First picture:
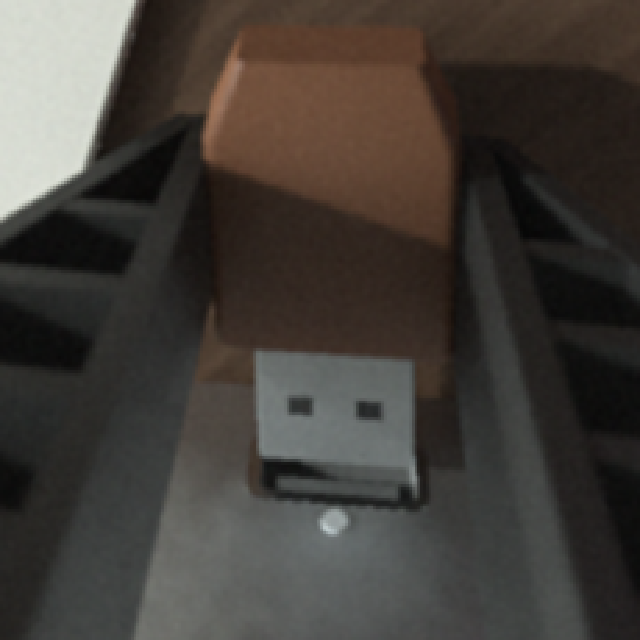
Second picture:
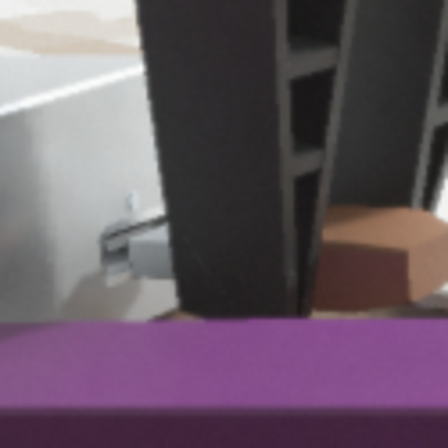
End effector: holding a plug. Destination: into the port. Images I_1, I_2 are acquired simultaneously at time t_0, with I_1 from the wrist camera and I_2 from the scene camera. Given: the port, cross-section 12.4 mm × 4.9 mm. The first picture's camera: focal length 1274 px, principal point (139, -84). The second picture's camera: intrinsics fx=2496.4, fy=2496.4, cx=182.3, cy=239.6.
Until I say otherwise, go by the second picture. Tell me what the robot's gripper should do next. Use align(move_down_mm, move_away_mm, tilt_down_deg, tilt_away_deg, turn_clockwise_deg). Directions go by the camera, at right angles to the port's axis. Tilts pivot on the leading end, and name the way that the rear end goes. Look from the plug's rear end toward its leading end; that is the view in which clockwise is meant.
align(-0.1, 0.0, 0, 0, 0)
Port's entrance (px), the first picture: (337, 471)
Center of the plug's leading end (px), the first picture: (336, 443)
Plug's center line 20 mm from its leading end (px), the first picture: (333, 235)
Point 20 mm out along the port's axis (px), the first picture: (333, 267)
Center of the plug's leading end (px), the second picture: (156, 247)
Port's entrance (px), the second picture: (136, 245)
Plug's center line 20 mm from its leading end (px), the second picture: (307, 255)
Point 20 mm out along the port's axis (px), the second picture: (285, 253)
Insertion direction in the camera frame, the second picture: [-0.84, -0.05, 0.54]
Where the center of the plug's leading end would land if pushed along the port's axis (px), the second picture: (136, 245)
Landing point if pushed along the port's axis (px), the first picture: (336, 470)
